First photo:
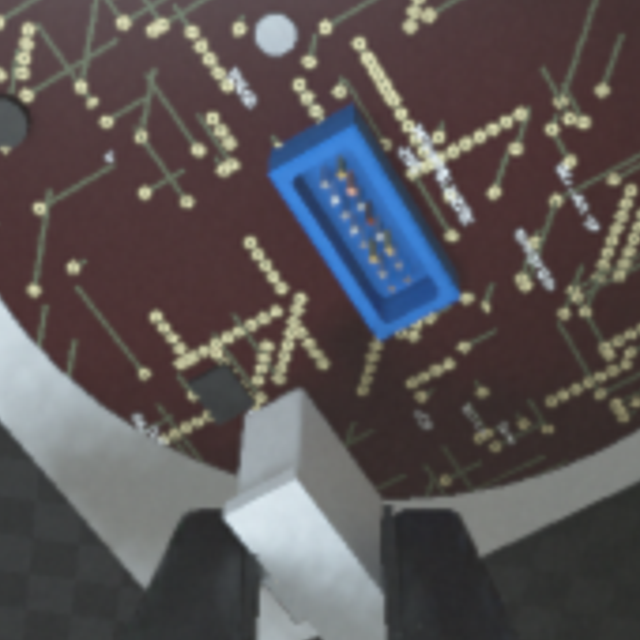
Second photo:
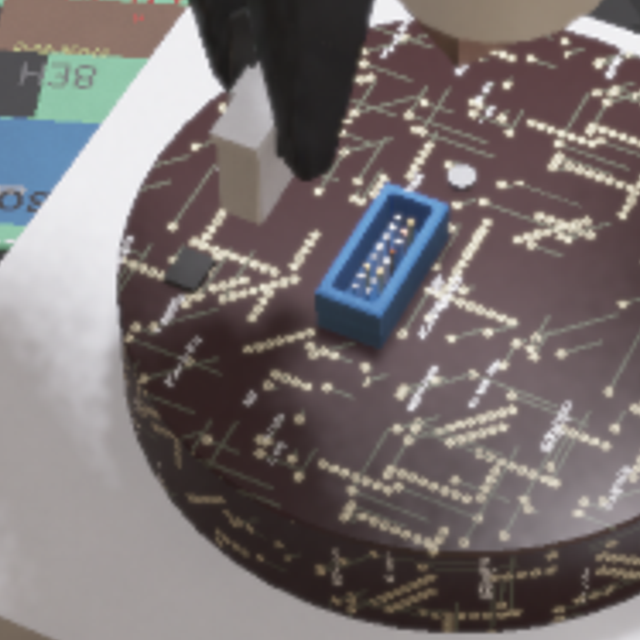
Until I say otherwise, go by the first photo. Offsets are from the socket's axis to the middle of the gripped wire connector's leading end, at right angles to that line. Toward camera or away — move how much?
15.0 mm toward the camera.

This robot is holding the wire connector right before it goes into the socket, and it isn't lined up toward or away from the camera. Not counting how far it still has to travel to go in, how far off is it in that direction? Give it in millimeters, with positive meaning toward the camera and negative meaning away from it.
-15.0 mm

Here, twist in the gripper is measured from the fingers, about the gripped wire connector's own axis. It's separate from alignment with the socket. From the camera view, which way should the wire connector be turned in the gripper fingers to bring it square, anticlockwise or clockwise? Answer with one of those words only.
clockwise

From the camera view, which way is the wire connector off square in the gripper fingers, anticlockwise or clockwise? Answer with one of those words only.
anticlockwise

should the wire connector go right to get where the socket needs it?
yes

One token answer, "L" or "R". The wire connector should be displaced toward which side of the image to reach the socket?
R
